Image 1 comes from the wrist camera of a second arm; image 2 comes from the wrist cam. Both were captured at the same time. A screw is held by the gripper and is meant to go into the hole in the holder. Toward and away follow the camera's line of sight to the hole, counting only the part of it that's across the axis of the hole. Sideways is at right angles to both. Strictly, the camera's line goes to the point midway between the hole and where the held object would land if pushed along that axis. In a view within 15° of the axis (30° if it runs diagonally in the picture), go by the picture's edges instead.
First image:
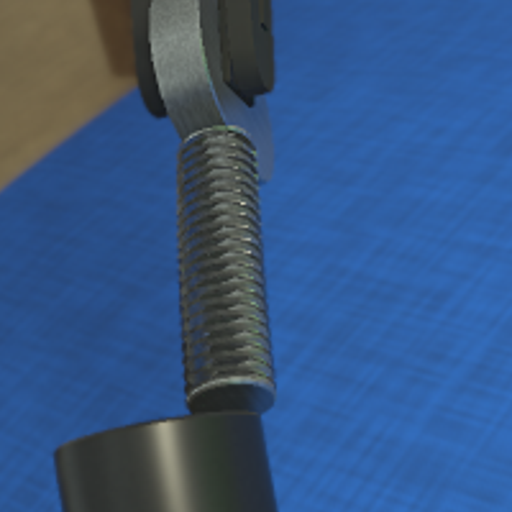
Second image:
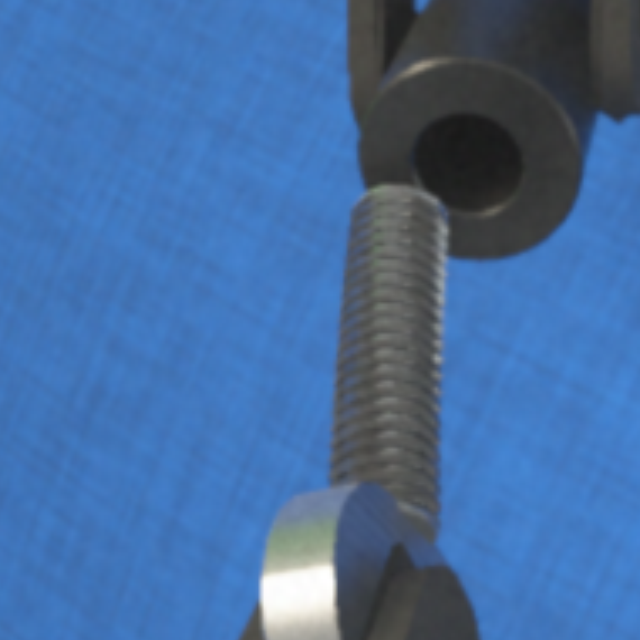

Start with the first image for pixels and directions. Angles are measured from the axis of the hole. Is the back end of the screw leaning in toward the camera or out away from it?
away
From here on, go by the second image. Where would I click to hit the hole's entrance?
(467, 165)
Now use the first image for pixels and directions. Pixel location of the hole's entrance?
(156, 433)
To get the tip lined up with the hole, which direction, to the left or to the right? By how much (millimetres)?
left, 8 mm
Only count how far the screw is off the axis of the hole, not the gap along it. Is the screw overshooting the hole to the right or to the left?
right
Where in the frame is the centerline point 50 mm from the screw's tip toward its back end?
(216, 48)
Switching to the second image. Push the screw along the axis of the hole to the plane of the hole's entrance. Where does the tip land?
(403, 207)
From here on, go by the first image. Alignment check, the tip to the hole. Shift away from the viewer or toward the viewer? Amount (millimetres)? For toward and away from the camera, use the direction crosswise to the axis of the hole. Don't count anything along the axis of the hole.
0 mm
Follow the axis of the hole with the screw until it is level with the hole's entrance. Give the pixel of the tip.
(234, 419)
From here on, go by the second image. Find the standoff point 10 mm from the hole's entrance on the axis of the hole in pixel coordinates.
(445, 225)
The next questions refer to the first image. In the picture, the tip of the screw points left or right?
left
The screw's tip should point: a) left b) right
b
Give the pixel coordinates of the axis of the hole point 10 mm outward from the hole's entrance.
(143, 336)
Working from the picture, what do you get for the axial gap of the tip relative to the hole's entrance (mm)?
2 mm
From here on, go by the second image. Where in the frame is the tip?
(399, 216)
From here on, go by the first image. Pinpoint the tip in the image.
(232, 404)
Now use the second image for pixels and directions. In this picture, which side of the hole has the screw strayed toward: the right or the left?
It has strayed toward the left.
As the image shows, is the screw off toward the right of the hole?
No
